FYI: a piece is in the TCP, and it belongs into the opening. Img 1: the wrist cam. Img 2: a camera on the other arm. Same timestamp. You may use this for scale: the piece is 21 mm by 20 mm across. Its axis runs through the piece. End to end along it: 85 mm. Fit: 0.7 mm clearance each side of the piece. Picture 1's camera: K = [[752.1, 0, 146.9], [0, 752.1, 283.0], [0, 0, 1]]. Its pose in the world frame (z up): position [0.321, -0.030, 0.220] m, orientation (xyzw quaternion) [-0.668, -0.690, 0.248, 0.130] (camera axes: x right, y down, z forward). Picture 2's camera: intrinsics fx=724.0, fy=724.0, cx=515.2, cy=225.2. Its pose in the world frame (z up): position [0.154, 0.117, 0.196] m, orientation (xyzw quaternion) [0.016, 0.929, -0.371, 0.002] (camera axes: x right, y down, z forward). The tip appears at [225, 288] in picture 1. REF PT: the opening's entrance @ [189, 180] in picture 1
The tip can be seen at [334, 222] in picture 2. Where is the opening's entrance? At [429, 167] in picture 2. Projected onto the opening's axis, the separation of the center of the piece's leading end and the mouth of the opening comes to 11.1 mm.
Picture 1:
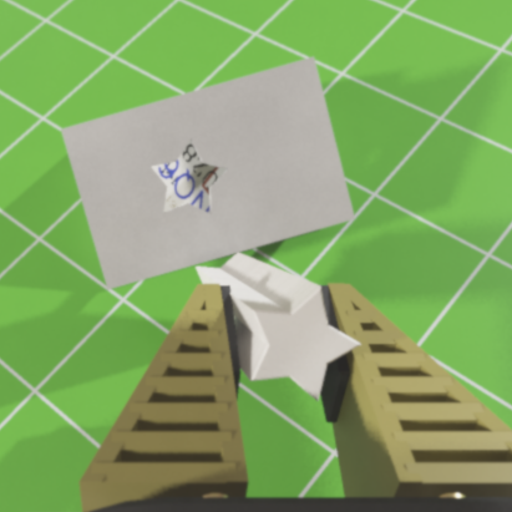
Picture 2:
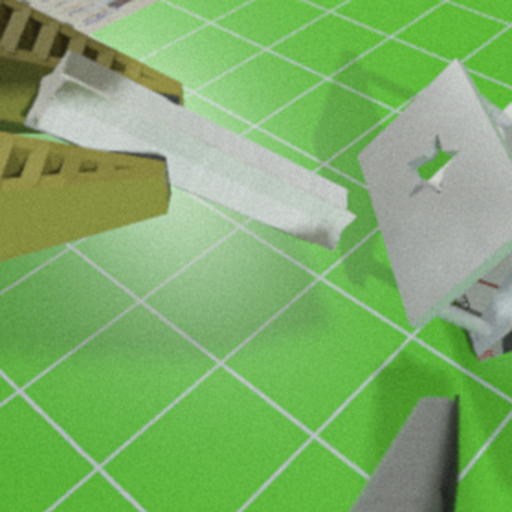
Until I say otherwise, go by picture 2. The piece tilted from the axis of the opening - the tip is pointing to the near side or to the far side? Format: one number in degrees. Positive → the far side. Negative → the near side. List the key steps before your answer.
If it were straight, the piece would be seen about 58° from end-on
It's seen about 57° from end-on
Its rear end leans 58 - 57 = 1° to the near side, so its tip points to the far side
Final answer: 1
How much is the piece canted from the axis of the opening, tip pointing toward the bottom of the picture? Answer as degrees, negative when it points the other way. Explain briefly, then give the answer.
Tip at [334, 222]
50 mm back along its center line: [188, 155]
If it were straight, that would be at [189, 150]
The difference has a component of 4.3 px toward the bottom of the picture
At about 3.75 px/mm, that's 4.3 / 3.75 = 1.1 mm
Its rear end leans asin(1.1 / 50) = 1° that way, so its tip points toward the top of the picture
Final answer: -1
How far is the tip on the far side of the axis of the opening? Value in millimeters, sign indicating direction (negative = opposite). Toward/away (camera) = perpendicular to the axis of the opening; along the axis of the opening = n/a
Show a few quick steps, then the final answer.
Tip at [334, 222], opening at [429, 167]
Gap along the axis ≈ 11.1 mm
Pushed straight in, it lands at [361, 235]
Its miss has a component of 26.6 px to the far side
Scale that way ≈ 1.83 px/mm
Offset = 26.6 / 1.83 = 14.5 mm
Final answer: 14.5
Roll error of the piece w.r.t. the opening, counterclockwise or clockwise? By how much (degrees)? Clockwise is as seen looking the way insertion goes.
Clockwise, 16°
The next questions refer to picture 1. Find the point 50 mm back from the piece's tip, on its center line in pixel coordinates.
[260, 314]
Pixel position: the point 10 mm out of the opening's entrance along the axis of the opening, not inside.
[192, 179]
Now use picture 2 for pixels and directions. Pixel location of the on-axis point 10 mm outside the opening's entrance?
[407, 153]
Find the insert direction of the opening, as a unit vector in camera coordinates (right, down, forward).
[0.60, 0.38, 0.70]
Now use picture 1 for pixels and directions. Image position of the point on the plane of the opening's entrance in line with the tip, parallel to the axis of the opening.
[221, 284]
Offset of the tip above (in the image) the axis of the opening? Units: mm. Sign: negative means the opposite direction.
-31.5
